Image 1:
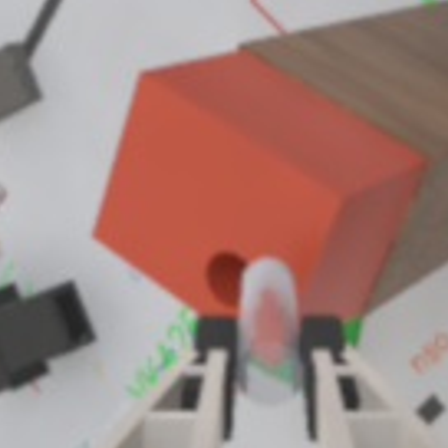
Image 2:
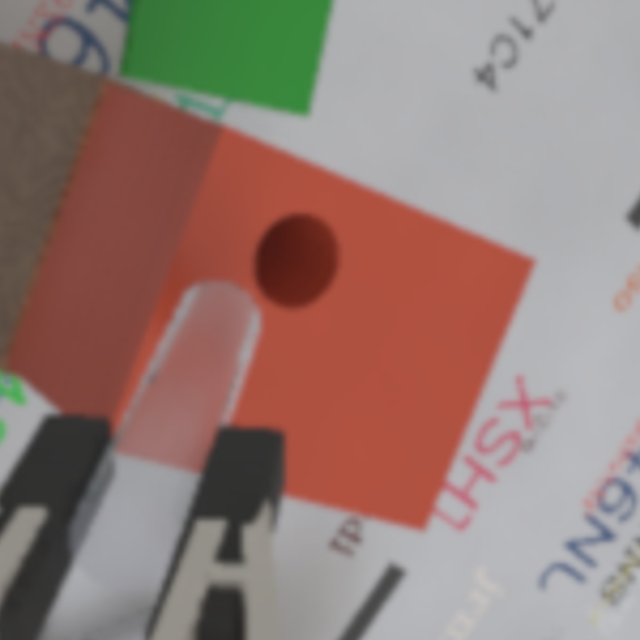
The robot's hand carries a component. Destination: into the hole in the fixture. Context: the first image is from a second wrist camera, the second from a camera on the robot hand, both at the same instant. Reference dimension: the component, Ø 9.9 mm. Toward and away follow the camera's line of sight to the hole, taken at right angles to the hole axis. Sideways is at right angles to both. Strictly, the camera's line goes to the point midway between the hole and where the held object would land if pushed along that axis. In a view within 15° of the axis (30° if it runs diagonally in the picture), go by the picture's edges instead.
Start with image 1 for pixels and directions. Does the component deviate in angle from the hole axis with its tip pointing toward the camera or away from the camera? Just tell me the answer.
Away
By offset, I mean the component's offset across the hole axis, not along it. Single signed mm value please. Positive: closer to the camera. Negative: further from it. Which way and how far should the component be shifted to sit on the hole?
-14
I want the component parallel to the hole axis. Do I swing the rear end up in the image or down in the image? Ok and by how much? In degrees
12.4 deg up
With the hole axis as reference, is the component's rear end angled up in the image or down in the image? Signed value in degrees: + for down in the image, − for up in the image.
12.4
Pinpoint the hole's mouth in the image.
[230, 279]
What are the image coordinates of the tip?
[268, 282]
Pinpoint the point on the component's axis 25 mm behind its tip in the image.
[268, 318]
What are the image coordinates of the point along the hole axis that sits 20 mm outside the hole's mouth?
[169, 310]
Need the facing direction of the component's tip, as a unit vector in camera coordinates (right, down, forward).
[0.00, -0.17, 0.98]
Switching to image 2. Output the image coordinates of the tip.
[219, 317]
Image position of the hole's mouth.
[297, 261]
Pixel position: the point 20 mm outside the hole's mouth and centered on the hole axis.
[380, 299]
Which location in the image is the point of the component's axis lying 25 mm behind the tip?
[184, 404]
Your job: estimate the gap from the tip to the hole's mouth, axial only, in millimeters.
7
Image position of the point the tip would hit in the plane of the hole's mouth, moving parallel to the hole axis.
[196, 304]
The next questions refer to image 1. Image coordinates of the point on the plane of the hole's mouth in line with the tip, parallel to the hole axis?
[286, 272]
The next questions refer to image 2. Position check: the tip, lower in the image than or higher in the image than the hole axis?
Lower
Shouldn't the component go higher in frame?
Yes
